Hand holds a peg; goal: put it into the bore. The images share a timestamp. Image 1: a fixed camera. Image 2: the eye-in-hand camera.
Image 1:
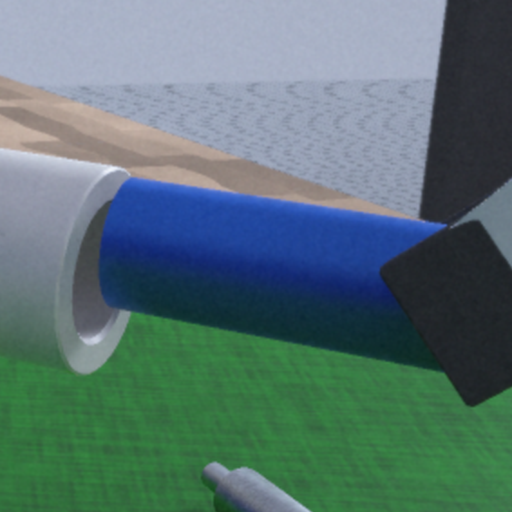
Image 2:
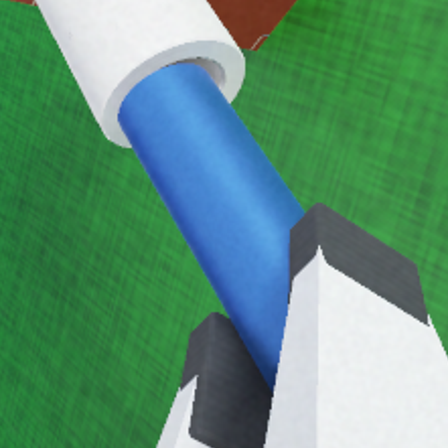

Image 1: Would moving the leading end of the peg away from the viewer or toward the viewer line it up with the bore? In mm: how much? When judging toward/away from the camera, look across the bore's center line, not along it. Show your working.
Image 1: tip at x=124, y=242, bore at x=103, y=272
Image 2: tip at x=165, y=101, bore at x=176, y=97
Let g be the gap along the axis, d the offset away from image 1's camera, and s the offset downward in image 1
s ≈ -4.8 mm
In image 1 it looks 2.1 mm out along the axis: 0.93 g + 0.38 d = 2.1
In image 2 it looks -2.2 mm across the axis (right is positive): 0.94 d + 0.35 s = -2.2
Solving: g = 2.5 mm, d = -0.6 mm
=> away, 0.6 mm

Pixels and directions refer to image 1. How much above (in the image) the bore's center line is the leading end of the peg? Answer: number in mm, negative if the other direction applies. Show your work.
Tip at x=124, y=242, bore at x=103, y=272
Gap along the axis ≈ 2.5 mm
Pushed straight in, it lands at x=108, y=240
Its miss has a component of 32.4 px toward the top of the picture
Scale that way ≈ 6.77 px/mm
Offset = 32.4 / 6.77 = 4.8 mm
=> 4.8
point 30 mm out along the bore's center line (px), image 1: x=302, y=310
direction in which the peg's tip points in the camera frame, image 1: [-0.89, -0.15, 0.44]
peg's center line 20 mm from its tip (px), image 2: x=215, y=179
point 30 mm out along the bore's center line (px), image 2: x=248, y=216
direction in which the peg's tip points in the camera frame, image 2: [-0.53, -0.69, 0.50]
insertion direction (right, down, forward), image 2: [-0.51, -0.71, 0.49]
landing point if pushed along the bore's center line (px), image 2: x=160, y=92
